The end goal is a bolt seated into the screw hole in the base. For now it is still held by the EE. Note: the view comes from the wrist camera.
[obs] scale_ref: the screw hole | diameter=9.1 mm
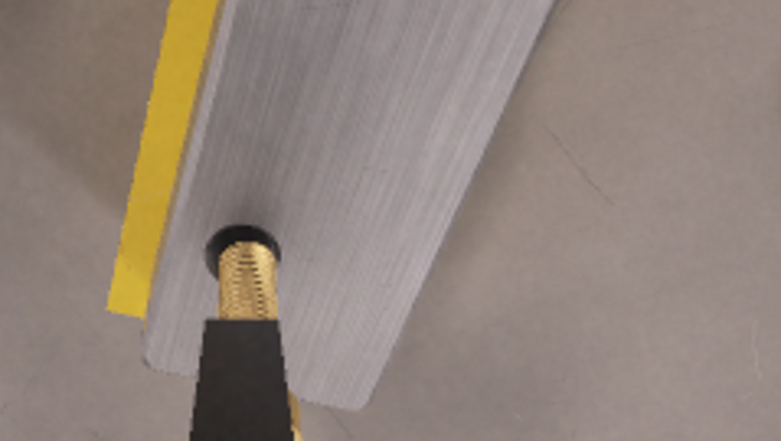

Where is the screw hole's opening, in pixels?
(242, 256)

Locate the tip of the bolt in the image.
(247, 262)

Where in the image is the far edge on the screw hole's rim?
(241, 283)

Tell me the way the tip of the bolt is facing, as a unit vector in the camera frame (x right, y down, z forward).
[0.00, -0.72, 0.69]

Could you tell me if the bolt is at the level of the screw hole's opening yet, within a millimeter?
Yes

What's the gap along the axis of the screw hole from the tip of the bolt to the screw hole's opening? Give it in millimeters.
0.4 mm

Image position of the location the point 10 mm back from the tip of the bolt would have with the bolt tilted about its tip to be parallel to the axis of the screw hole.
(246, 305)

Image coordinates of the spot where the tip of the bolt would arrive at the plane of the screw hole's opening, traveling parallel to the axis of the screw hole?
(247, 261)

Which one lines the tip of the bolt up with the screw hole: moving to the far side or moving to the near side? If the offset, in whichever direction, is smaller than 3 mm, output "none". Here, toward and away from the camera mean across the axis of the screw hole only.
none

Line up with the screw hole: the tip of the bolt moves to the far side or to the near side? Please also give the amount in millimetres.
0.7 mm to the near side

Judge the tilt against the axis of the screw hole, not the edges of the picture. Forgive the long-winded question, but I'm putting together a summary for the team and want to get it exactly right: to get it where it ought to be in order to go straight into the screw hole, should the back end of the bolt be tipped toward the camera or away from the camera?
Toward

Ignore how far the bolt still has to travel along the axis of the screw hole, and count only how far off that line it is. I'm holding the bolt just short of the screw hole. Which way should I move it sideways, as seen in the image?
Left.

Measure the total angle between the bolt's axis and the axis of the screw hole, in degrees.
5
